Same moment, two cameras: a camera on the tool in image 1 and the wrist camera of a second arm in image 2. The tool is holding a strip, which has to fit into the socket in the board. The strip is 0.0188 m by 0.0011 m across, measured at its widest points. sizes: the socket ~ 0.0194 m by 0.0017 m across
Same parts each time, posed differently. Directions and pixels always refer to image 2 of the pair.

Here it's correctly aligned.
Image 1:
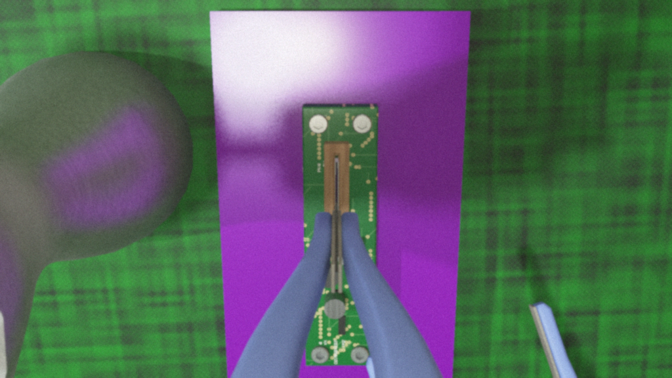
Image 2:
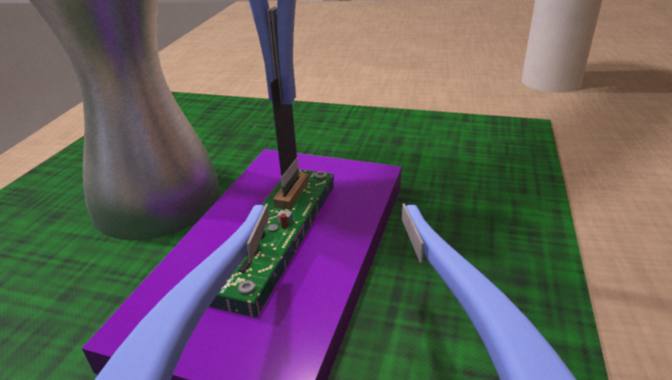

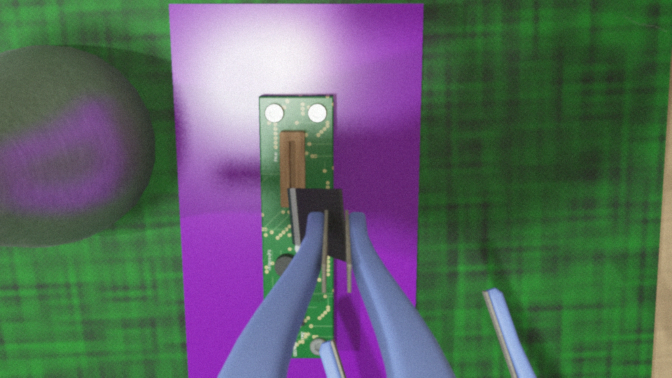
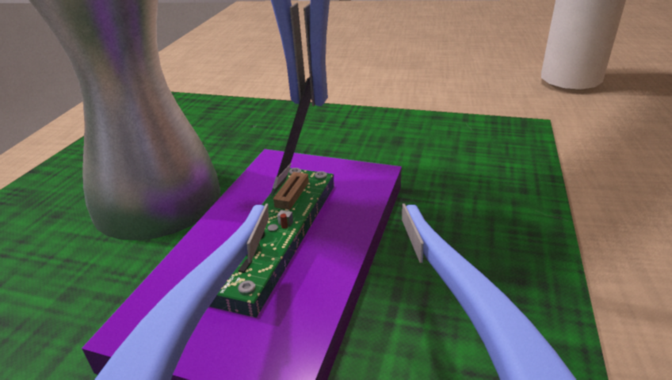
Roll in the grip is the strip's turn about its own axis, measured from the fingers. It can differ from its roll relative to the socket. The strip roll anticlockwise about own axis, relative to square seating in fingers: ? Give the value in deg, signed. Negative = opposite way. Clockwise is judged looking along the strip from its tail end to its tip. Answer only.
+6
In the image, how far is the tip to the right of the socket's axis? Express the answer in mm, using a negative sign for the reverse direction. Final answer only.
-6.4
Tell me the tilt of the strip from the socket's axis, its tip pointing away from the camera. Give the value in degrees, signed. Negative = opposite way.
-3

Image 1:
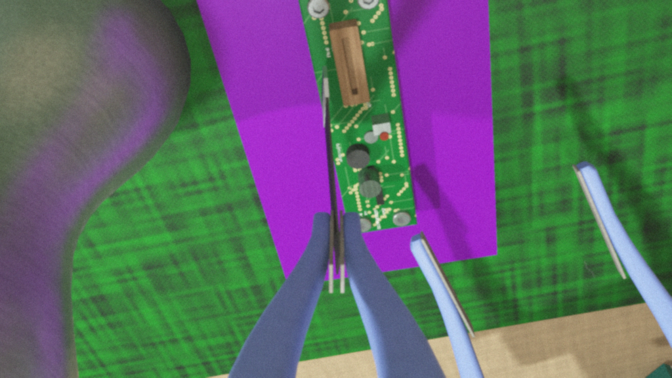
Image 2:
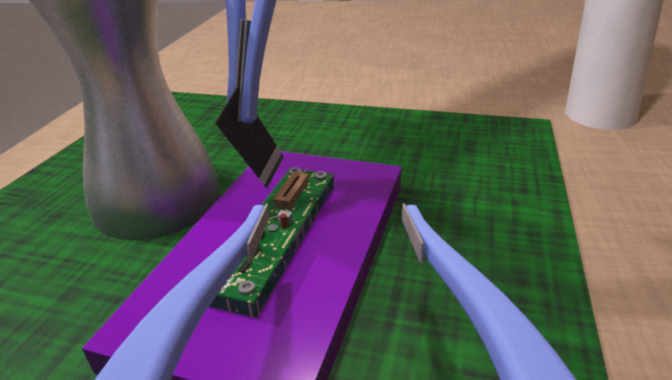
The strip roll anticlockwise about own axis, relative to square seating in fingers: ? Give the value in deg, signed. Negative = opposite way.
-2
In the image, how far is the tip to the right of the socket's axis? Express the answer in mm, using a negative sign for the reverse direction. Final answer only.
-7.3
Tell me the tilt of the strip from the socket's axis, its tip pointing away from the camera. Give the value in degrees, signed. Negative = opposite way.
+27

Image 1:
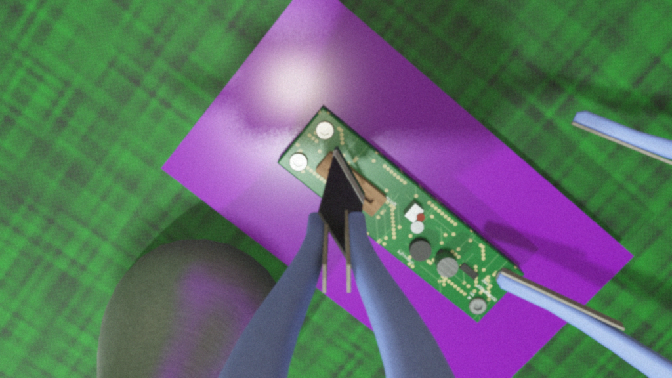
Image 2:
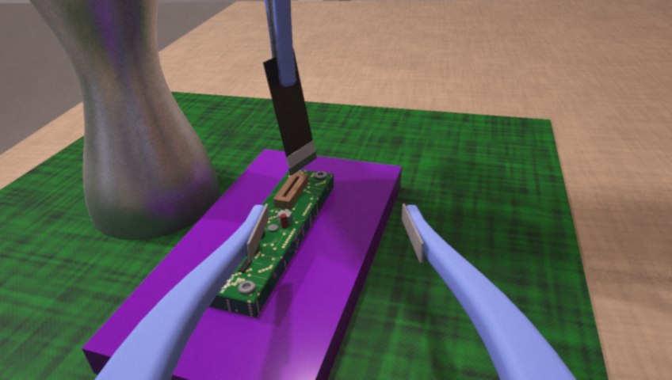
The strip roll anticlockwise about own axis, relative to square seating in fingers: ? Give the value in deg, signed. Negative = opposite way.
+29
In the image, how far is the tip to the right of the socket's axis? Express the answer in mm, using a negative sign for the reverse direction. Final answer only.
+7.1
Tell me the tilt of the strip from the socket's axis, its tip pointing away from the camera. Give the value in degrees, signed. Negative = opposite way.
-3

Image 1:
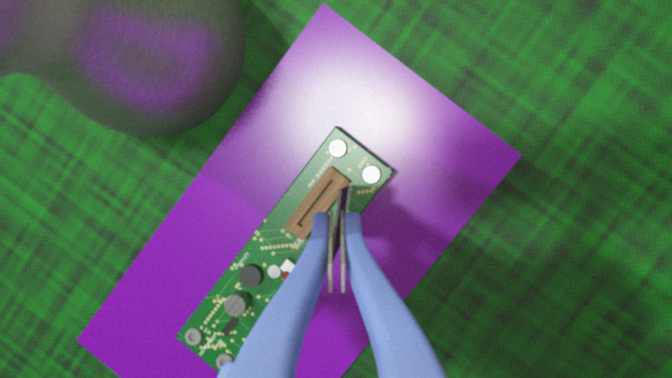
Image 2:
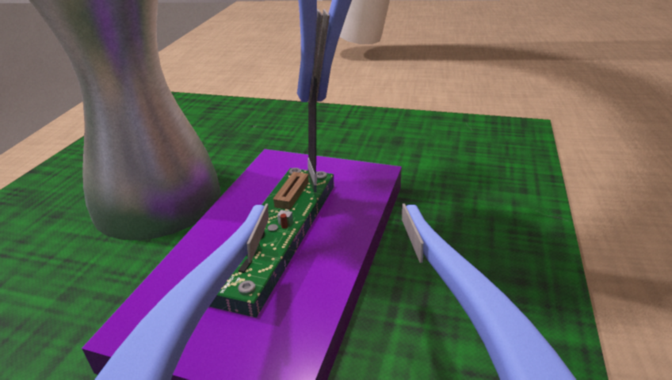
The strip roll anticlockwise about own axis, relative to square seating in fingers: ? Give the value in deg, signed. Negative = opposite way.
-8
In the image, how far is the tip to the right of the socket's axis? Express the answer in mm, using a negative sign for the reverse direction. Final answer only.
+10.5
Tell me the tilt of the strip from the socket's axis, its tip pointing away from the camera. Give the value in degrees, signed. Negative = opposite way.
-4

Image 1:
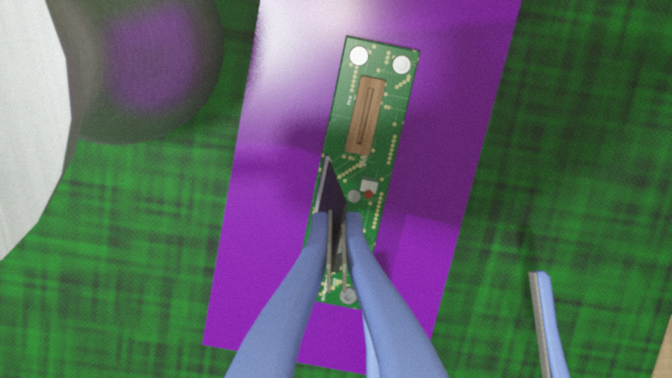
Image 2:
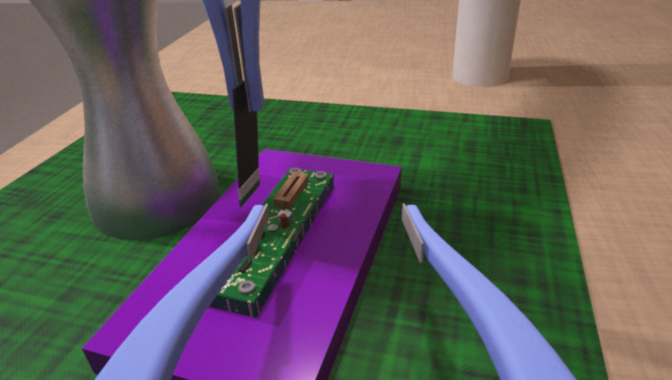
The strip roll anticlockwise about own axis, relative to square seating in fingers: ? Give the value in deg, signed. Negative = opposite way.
-12
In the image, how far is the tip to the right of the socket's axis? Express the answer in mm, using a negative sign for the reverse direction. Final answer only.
-20.1
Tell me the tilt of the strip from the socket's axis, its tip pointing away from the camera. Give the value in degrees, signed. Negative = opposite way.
+3
